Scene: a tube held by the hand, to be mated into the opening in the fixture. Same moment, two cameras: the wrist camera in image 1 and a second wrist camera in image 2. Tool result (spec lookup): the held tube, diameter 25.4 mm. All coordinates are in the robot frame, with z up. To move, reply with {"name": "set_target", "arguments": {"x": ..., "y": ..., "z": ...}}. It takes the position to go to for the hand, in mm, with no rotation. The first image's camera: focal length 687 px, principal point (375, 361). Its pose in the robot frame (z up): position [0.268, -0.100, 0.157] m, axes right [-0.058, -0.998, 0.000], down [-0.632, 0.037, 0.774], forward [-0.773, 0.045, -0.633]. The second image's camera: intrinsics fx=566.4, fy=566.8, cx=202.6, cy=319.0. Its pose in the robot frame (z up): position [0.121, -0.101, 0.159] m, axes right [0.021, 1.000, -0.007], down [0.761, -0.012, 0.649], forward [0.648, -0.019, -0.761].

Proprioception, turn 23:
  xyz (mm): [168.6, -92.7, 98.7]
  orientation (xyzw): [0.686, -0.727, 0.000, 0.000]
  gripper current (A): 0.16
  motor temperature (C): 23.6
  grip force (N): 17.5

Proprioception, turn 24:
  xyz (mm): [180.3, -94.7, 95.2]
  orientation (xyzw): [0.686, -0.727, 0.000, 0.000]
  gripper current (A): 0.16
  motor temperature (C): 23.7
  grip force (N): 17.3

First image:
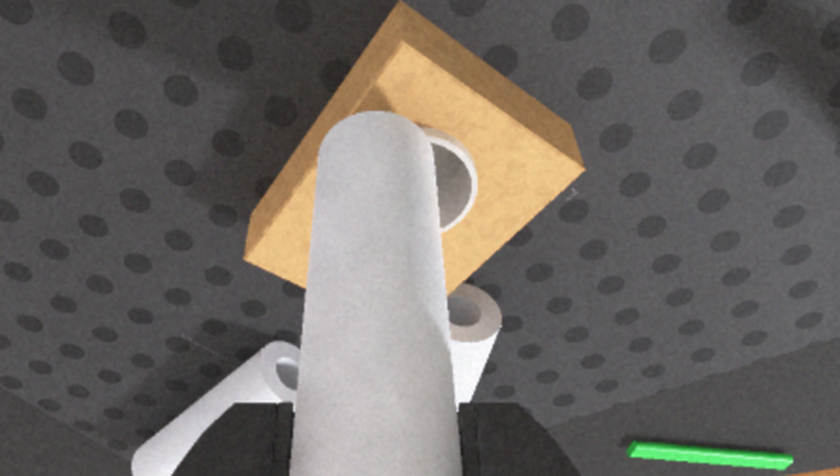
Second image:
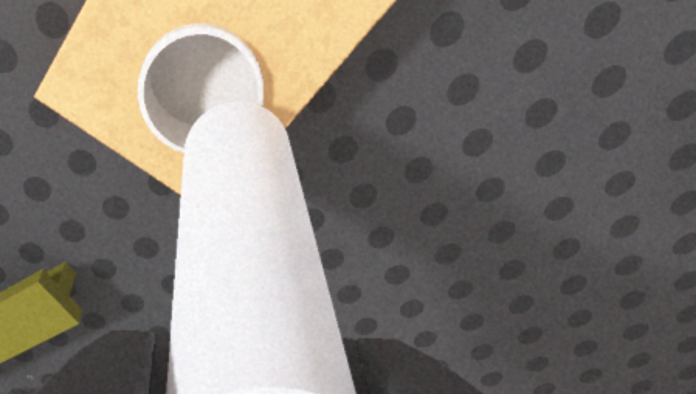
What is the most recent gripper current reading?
0.16 A
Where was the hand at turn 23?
[168.6, -92.7, 98.7]
